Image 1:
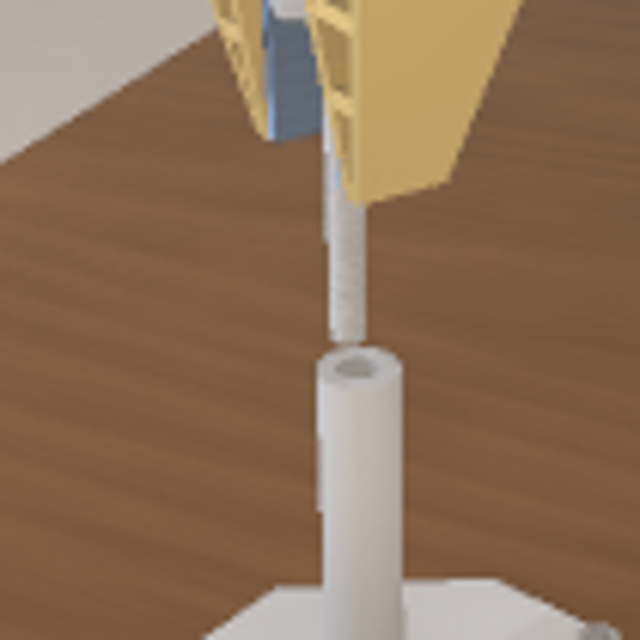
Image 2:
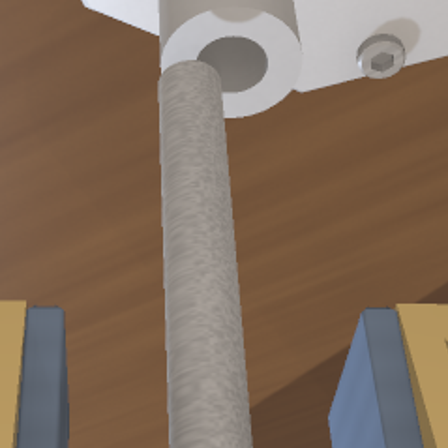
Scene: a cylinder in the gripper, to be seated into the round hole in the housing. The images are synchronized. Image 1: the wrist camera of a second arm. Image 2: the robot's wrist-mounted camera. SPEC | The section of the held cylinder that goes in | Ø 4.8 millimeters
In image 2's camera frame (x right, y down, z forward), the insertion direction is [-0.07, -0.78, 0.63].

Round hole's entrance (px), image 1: (358, 368)
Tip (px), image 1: (348, 335)
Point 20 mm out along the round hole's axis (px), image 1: (354, 231)
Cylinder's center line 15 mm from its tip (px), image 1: (346, 233)
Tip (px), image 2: (189, 84)
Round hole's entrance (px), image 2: (231, 65)
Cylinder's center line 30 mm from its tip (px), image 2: (209, 429)
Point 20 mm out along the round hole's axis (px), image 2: (251, 261)
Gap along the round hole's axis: 3.1 mm
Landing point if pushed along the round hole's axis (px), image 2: (188, 58)
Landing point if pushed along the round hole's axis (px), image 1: (349, 355)

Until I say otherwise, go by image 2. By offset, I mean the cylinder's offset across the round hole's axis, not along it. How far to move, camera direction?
1.0 mm away from the camera.

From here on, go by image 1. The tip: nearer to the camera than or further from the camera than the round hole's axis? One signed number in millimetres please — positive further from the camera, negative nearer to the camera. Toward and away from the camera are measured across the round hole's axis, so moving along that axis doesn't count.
3.3

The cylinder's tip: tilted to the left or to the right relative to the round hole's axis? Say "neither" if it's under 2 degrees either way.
neither
